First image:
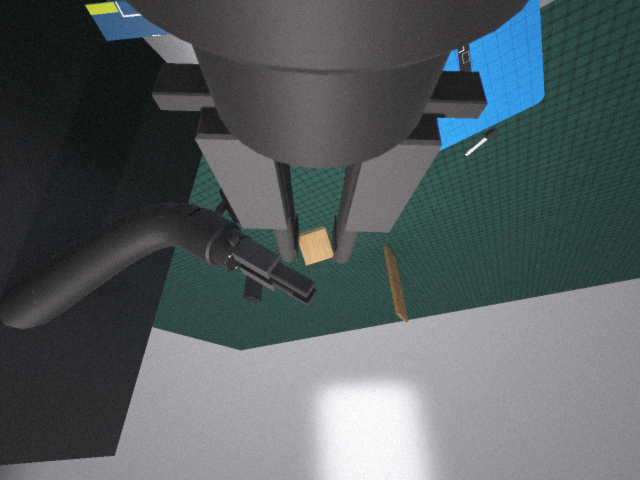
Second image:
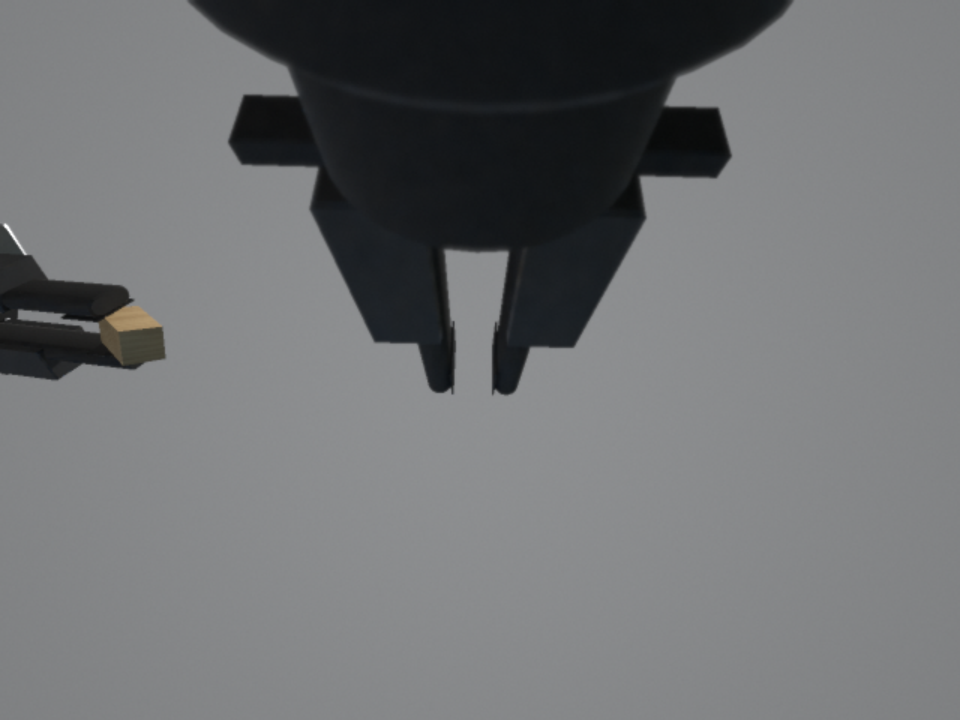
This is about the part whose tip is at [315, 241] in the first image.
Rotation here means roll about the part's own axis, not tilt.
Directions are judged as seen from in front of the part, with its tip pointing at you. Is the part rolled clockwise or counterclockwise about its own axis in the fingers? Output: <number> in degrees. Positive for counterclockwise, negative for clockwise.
-19.2
